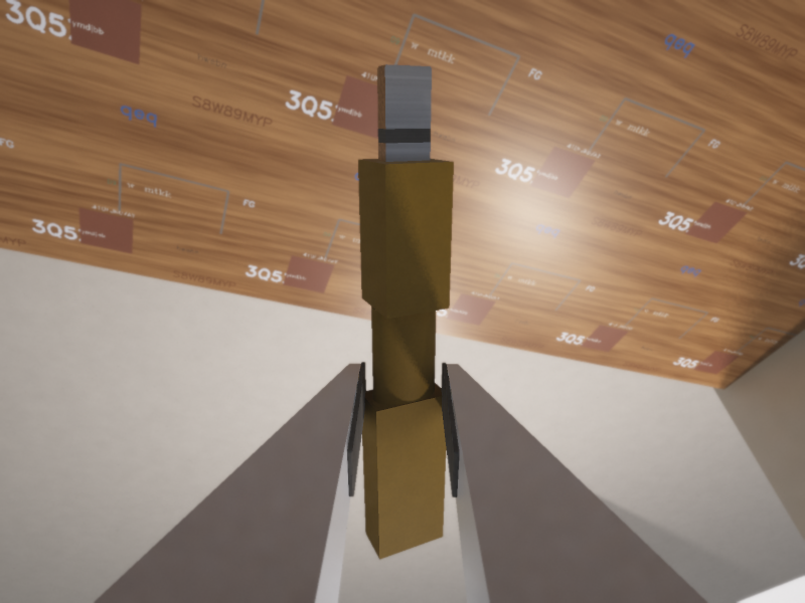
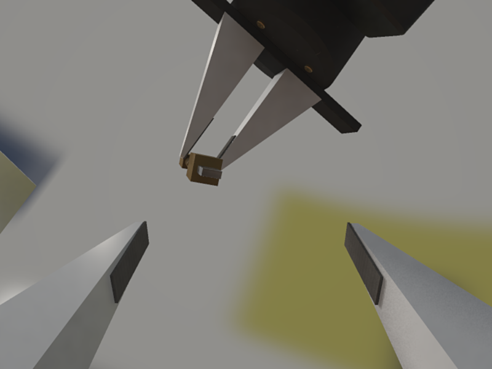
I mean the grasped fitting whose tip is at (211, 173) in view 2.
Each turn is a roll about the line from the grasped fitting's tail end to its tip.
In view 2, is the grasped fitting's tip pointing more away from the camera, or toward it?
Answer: Toward
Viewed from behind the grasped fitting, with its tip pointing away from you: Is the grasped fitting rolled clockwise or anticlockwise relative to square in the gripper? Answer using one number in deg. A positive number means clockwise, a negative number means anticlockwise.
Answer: 25
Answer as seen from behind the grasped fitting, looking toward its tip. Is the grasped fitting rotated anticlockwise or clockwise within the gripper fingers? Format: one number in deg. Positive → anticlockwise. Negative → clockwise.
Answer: -25
